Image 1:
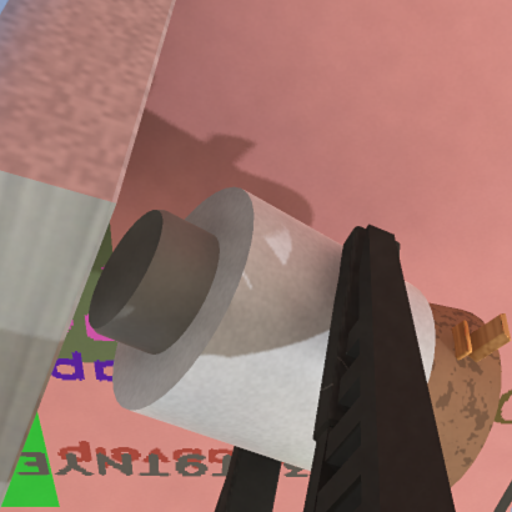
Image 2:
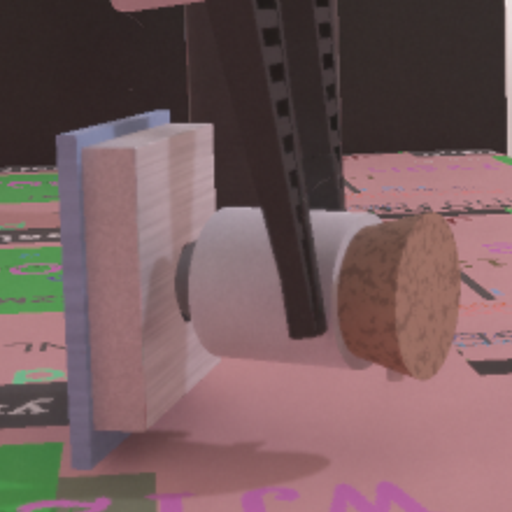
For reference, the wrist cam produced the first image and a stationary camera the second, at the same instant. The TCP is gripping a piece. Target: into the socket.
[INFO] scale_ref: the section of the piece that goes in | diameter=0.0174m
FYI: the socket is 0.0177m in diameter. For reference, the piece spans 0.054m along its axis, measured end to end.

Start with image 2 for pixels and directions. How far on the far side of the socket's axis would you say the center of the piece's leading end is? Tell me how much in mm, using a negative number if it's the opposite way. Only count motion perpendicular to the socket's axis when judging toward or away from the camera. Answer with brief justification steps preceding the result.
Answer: Image 2: tip at (194,279), socket at (187,282)
Image 1: tip at (125,267), socket at (113,165)
Let g be the gap along the axis, d the offset away from image 2's camera, and s the offset downward in image 2
s ≈ -0.7 mm
In image 2 it looks 1.5 mm out along the axis: 0.97 g + 0.26 d = 1.5
In image 1 it looks 12.0 mm across the axis (down is positive): -0.84 d - 0.55 s = 12.0
Solving: g = 5.3 mm, d = -13.8 mm
So: -13.8
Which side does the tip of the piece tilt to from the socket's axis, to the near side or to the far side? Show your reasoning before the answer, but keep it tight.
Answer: If it were straight, the piece would be seen about 75° from end-on
It's seen about 59° from end-on
Its rear end leans 75 - 59 = 16° to the near side, so its tip points to the far side
So: Far side
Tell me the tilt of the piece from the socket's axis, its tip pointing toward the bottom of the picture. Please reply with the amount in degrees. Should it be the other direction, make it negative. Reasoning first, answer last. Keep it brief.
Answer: Tip at (194,279)
50 mm back along its center line: (410,294)
If it were straight, that would be at (427,280)
The difference has a component of 14.3 px toward the bottom of the picture
At about 4.91 px/mm, that's 14.3 / 4.91 = 2.9 mm
Its rear end leans asin(2.9 / 50) = 3° that way, so its tip points toward the top of the picture
So: -3
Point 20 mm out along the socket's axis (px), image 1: (276,214)
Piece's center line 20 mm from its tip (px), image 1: (255,326)
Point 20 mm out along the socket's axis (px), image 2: (275,283)
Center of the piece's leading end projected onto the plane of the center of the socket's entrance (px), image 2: (171,279)
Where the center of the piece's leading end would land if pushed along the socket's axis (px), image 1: (81,256)
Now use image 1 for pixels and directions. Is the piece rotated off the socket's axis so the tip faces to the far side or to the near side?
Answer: Near side
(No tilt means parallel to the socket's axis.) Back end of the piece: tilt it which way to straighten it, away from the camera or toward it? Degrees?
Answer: Toward the camera, 12°
